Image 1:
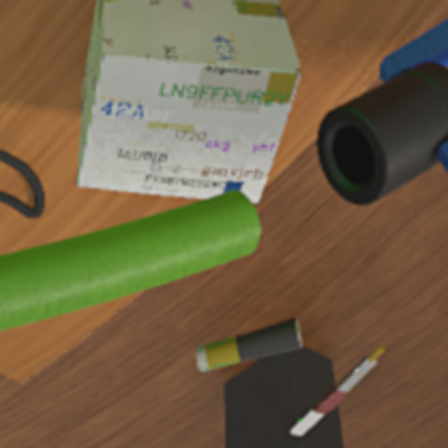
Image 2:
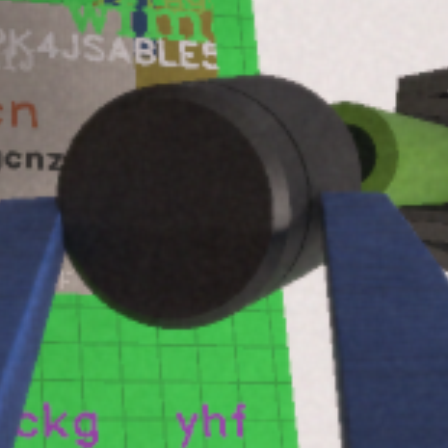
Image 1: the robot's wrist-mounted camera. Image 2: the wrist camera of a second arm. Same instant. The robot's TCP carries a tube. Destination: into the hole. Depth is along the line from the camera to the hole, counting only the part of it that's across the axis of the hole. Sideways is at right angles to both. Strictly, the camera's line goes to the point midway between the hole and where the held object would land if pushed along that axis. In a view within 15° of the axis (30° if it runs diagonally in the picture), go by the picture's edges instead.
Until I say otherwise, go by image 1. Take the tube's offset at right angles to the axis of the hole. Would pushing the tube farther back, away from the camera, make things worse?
No

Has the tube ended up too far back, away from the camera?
No

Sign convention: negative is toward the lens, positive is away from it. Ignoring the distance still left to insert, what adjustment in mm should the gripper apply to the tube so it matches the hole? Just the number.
0.6

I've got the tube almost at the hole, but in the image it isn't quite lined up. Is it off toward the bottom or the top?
bottom

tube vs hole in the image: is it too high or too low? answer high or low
low

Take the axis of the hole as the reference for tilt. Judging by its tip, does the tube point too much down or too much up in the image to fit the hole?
down

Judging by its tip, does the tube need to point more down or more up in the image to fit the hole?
up

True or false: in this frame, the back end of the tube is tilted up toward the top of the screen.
True
